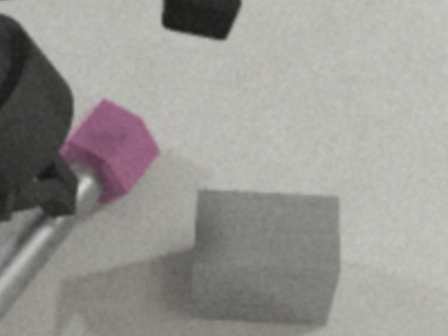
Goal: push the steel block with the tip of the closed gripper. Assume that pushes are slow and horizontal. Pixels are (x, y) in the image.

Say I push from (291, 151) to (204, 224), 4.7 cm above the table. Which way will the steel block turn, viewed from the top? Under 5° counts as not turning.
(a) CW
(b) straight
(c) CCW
c
